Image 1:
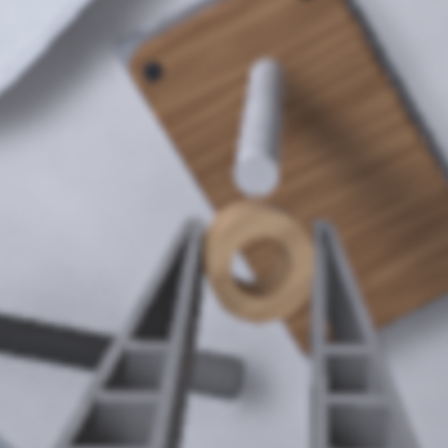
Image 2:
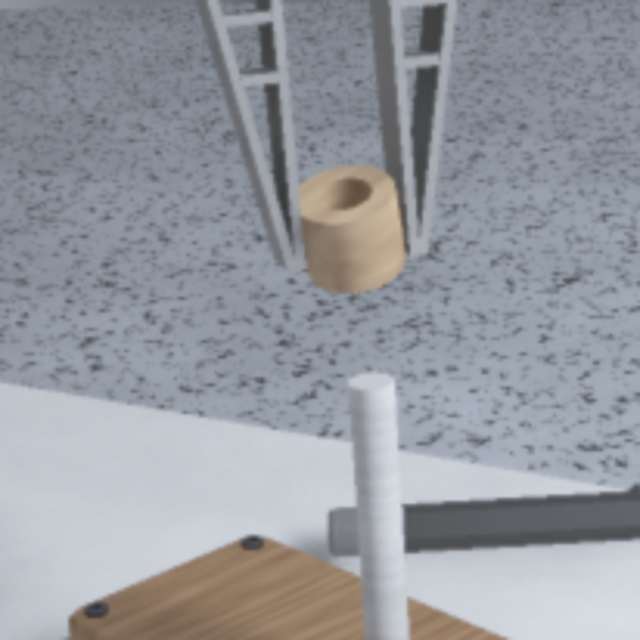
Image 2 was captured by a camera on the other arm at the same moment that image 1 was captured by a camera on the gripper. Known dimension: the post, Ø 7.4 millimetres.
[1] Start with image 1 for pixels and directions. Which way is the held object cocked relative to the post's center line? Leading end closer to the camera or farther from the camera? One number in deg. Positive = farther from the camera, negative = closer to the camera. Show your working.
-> Leading end at (251, 251)
10 mm back along its center line: (259, 262)
If it were straight, that would be at (248, 282)
The difference has a component of 18.9 px closer to the camera
At about 6.26 px/mm, that's 18.9 / 6.26 = 3.0 mm
Its rear end leans asin(3.0 / 10) = 17° that way, so its leading end points farther from the camera
Answer: 17

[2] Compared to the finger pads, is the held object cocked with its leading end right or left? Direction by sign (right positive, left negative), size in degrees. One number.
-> -9

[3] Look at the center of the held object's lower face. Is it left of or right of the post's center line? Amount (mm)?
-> 0.6 mm right

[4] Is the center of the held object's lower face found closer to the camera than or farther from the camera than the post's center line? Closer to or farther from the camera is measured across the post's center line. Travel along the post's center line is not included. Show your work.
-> Image 1: leading end at (251, 251), post at (256, 175)
Image 2: leading end at (357, 264), post at (371, 381)
Let g be the gap along the axis, d the offset away from image 1's camera, and s the offset to the right in image 1
s ≈ 0.6 mm
In image 1 it looks 11.6 mm out along the axis: 0.39 g + 0.92 d = 11.6
In image 2 it looks 18.8 mm out along the axis: 0.94 g + 0.35 d - 0.04 s = 18.8
Solving: g = 18.2 mm, d = 4.9 mm
Answer: farther

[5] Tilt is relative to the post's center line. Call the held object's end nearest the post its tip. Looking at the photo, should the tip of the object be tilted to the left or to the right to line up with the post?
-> To the right.

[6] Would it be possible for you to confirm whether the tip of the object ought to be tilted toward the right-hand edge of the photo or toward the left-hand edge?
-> It ought to be tilted toward the right-hand edge.
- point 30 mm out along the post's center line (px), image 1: (246, 257)
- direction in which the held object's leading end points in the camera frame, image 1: [-0.19, 0.09, 0.98]
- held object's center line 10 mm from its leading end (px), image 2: (347, 213)
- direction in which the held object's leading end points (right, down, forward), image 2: [0.18, 0.77, 0.61]
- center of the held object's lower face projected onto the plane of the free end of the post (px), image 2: (363, 371)
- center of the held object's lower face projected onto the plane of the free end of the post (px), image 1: (256, 201)

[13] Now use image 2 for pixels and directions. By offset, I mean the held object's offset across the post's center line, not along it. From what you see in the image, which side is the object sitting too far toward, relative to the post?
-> The left

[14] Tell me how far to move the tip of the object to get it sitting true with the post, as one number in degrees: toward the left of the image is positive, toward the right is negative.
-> 6°

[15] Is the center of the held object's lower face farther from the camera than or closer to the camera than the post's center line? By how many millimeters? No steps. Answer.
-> 4.7 mm farther

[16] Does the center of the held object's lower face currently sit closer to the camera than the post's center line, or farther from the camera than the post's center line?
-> farther
